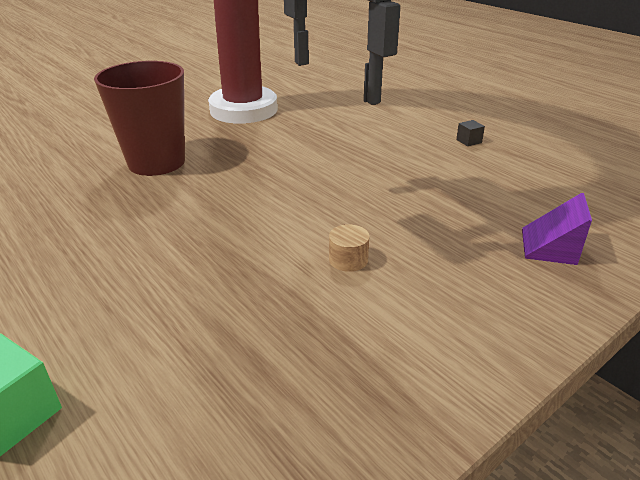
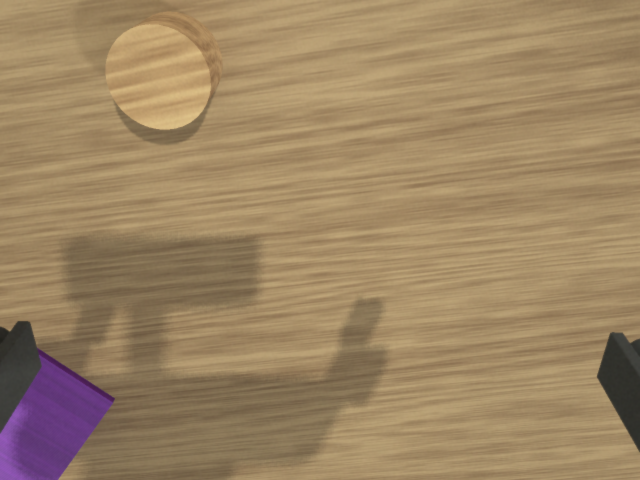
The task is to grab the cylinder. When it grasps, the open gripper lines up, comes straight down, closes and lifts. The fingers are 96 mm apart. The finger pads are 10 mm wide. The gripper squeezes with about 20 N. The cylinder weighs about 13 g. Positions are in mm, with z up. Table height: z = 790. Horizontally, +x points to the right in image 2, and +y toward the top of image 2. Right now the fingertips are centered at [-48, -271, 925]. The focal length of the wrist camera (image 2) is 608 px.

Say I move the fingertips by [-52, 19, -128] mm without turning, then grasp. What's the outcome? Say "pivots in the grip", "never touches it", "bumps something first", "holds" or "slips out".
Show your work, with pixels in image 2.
Open fingertips: [30, 59] and [313, 64]
Their height above the table: 8 mm
Way in: clear.
The fingers overlap it by 17 mm from their tips.
Width at the pads: 32 mm
Once gripped, the pads press on it head-on.
Weight: about 13 g
Center of mass: [167, 69], 2 mm horizontally from the middle of where it's gripped
The pads can hold that.
Answer: holds
